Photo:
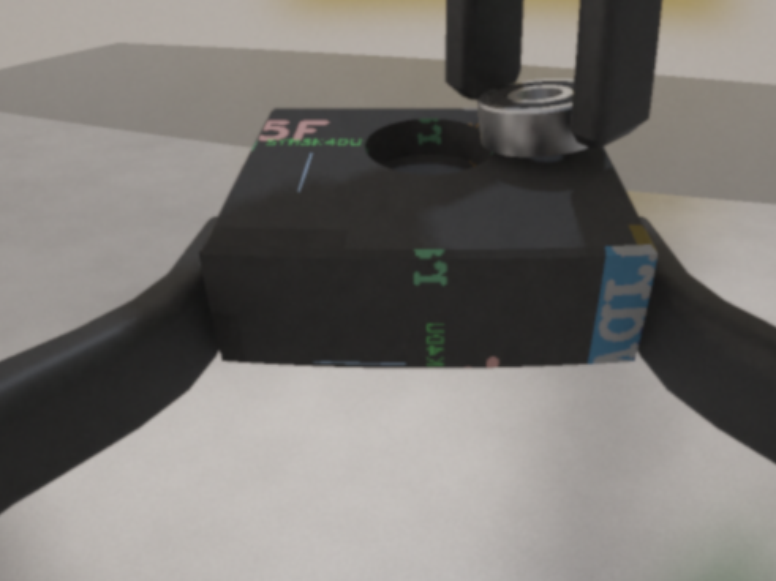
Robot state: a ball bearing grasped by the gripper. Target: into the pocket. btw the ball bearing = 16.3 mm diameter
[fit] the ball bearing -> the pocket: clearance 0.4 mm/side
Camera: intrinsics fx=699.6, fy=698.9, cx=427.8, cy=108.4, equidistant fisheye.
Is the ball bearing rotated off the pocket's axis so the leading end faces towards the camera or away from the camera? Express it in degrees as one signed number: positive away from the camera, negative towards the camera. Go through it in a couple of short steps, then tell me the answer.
Leading end at [543, 135]
10 mm back along its center line: [536, 60]
If it were straight, that would be at [548, 63]
The difference has a component of 3.2 px away from the camera
At about 2.58 px/mm, that's 3.2 / 2.58 = 1.2 mm
Its tail end leans asin(1.2 / 10) = 7° that way, so its leading end points towards the camera
Final answer: -7
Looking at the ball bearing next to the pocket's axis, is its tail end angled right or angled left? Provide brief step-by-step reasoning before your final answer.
Leading end at [543, 135]
10 mm back along its center line: [536, 60]
If it were straight, that would be at [548, 63]
The difference has a component of 10.4 px left
At about 7.87 px/mm, that's 10.4 / 7.87 = 1.3 mm
Its tail end leans asin(1.3 / 10) = 7° that way, so its leading end points right
Final answer: Left
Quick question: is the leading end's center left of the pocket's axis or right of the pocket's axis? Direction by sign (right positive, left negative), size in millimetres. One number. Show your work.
Leading end at [543, 135], pocket at [429, 144]
Gap along the axis ≈ 1.6 mm
Pushed straight in, it lands at [542, 146]
Its miss has a component of 113.2 px right
Scale that way ≈ 7.61 px/mm
Offset = 113.2 / 7.61 = 14.9 mm
Final answer: +14.9
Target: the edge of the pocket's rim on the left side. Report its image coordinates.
[365, 141]
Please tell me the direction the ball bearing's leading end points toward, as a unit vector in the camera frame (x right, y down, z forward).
[0.12, 0.96, 0.25]
